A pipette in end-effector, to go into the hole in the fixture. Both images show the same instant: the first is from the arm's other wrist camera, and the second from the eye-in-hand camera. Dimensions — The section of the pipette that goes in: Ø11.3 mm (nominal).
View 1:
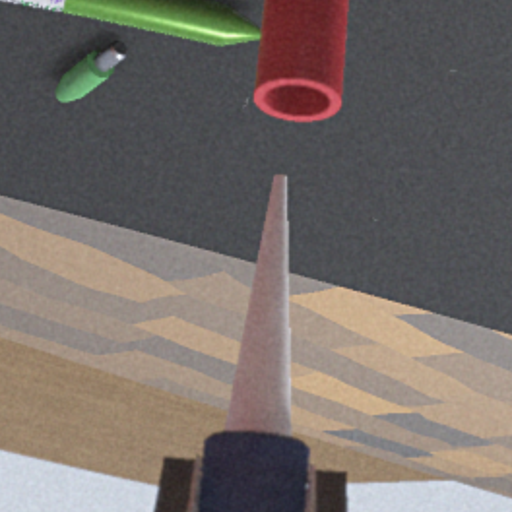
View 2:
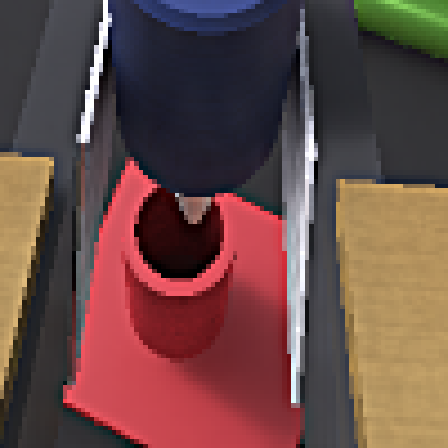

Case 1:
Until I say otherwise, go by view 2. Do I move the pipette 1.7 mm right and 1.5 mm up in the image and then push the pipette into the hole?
No. That move goes the wrong way. Shift the pipette 1.7 mm left and 1.5 mm up in the image. Then slide it straight in.
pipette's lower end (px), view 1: (280, 177)
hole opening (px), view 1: (297, 100)
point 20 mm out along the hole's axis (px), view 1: (288, 199)
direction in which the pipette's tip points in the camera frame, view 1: [0.07, -0.97, 0.25]
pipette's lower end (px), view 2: (193, 213)
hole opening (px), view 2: (179, 229)
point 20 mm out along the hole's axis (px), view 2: (180, 194)
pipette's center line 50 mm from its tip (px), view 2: (199, 100)
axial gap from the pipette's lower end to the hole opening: 16.4 mm
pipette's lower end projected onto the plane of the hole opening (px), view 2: (191, 242)
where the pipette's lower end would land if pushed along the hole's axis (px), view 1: (287, 96)
